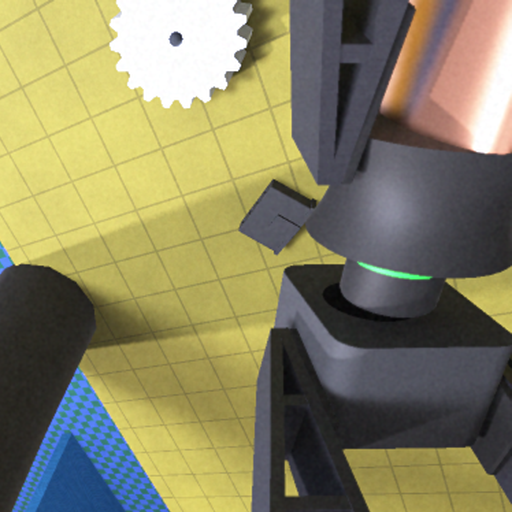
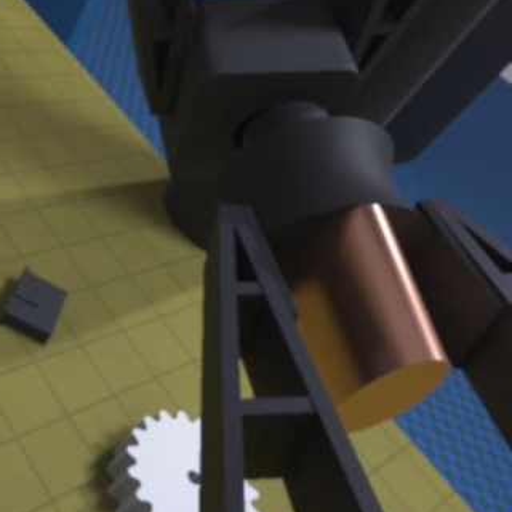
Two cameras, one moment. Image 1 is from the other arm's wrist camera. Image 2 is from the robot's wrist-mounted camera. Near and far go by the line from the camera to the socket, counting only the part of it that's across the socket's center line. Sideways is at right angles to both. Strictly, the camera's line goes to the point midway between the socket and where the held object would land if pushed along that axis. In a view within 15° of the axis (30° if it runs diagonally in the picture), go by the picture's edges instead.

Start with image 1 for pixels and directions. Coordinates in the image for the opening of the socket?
[369, 300]

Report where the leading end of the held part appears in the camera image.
[386, 296]

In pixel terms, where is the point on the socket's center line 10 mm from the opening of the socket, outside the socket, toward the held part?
[382, 248]

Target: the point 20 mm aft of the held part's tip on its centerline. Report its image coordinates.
[420, 182]

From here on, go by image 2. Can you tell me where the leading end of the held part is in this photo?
[284, 128]

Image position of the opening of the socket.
[273, 131]

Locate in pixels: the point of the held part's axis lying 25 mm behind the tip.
[323, 240]

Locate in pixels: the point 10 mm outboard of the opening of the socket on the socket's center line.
[286, 172]

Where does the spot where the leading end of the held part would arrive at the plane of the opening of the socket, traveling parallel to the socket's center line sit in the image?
[280, 115]

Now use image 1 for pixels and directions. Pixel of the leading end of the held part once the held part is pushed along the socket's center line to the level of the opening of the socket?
[381, 312]

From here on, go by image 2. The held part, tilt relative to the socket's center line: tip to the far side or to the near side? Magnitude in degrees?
2.1 deg to the far side

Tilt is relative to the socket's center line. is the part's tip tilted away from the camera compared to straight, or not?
yes

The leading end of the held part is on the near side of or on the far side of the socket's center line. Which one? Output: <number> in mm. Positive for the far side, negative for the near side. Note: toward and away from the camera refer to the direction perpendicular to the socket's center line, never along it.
-4.1

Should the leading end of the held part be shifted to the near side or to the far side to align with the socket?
far side
